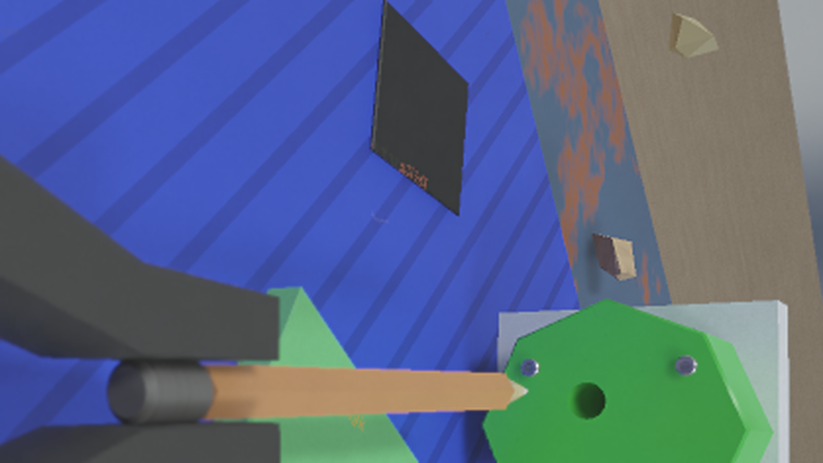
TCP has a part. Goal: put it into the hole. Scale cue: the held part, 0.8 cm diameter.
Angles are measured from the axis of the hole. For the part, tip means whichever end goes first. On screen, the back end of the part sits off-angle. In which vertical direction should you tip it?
Up
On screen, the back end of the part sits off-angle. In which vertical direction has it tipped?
Down
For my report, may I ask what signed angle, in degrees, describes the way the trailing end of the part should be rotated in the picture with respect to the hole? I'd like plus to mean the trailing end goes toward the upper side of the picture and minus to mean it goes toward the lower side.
+3°
